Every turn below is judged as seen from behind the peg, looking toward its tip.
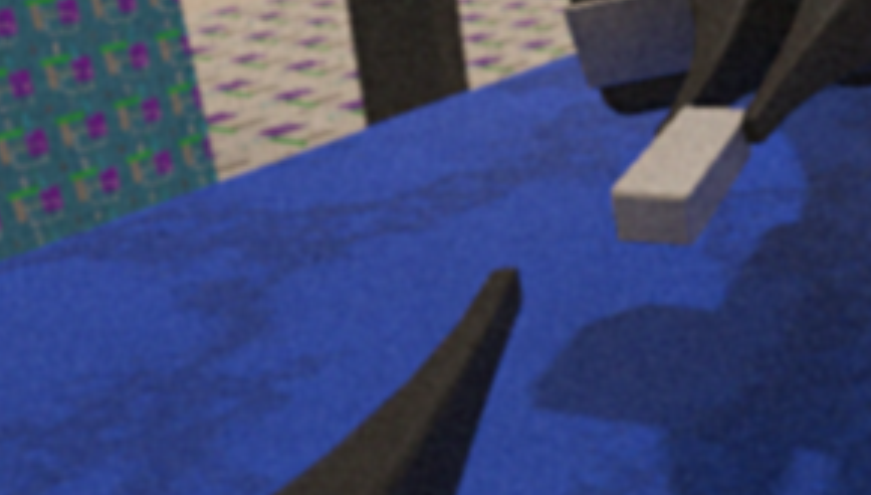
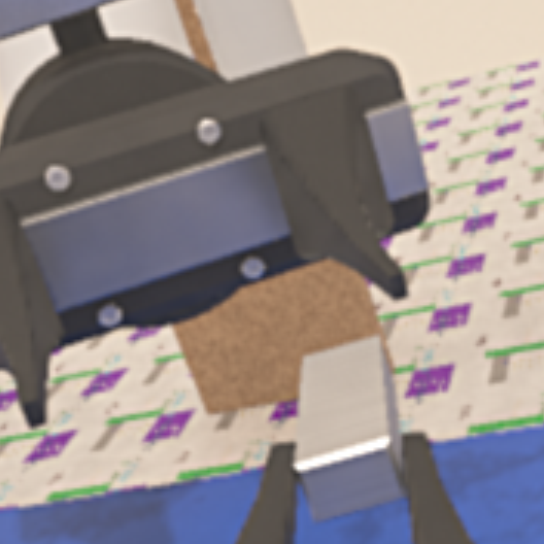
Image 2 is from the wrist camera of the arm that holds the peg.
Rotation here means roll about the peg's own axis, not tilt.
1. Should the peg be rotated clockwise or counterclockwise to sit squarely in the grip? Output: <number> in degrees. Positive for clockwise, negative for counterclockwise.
12.8
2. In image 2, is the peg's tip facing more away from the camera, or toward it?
Away
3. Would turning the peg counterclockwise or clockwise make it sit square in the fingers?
Clockwise
